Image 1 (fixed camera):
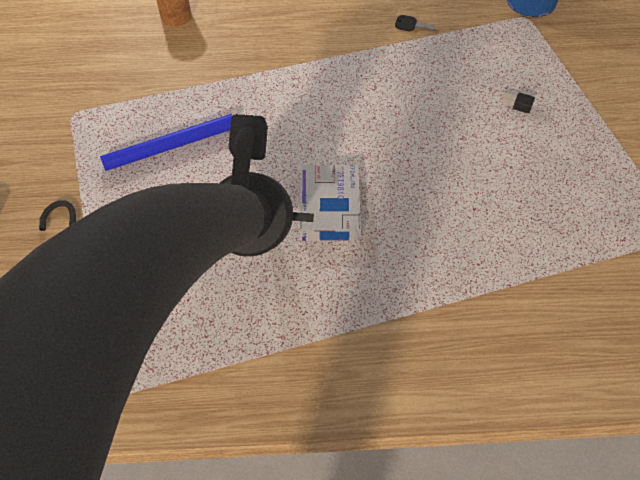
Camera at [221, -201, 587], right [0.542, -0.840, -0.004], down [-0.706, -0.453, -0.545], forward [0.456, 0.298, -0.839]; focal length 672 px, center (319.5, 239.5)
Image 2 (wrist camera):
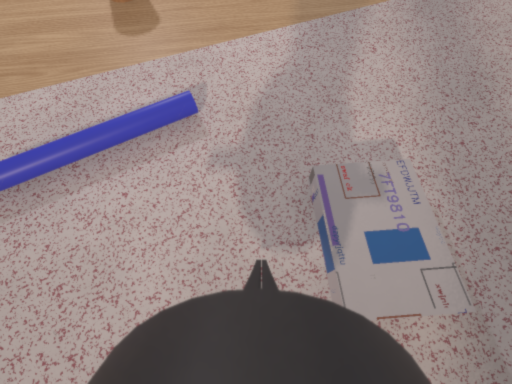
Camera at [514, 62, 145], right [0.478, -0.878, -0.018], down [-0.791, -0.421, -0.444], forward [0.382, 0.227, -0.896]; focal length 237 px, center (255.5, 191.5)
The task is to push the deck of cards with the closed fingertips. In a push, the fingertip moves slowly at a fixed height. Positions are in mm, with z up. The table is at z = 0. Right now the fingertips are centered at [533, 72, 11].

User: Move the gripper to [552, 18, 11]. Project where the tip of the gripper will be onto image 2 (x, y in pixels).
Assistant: [368, 283]

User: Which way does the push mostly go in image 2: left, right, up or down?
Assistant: right

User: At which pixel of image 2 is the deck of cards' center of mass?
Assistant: [376, 232]

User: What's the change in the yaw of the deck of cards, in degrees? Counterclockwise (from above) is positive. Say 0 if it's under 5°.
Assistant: 19

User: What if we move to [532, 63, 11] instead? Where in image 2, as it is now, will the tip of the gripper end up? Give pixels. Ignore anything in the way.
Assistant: [274, 275]
